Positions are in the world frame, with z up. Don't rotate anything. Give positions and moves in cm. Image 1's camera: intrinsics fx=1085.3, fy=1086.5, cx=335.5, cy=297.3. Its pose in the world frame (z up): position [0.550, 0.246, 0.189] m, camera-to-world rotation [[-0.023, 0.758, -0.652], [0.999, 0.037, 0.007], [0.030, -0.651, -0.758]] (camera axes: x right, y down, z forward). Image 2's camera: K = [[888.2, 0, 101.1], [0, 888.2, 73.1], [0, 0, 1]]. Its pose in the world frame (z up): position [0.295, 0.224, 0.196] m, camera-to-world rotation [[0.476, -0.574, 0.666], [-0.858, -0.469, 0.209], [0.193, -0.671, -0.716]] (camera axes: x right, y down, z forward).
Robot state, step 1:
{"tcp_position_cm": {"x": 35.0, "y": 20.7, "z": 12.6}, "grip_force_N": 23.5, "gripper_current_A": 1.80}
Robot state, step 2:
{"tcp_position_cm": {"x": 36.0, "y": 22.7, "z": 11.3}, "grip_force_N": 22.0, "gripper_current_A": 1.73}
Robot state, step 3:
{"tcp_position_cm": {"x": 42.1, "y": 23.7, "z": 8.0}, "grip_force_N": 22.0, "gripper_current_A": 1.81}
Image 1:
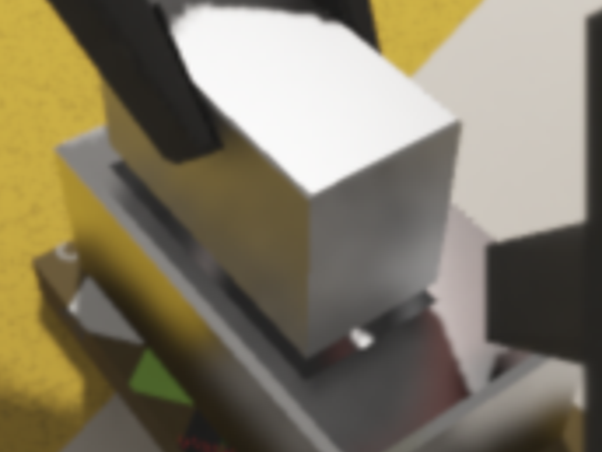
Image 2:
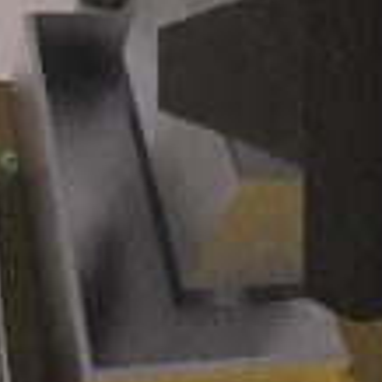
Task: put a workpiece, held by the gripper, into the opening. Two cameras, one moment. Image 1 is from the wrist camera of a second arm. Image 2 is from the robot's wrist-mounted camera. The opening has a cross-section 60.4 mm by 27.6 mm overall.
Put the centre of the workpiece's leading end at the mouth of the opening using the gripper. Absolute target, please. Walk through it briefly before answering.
Now at {"x": 42.1, "y": 23.7, "z": 8.0}
Move by {"x": 0.0, "y": 0.0, "z": -0.4}
x: 42.1 + 0.0 = 42.1
y: 23.7 + 0.0 = 23.7
z: 8.0 - 0.4 = 7.6
Answer: {"x": 42.1, "y": 23.7, "z": 7.6}
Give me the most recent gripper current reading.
1.81 A
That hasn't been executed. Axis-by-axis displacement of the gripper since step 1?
{"x": 7.1, "y": 3.0, "z": -4.6}
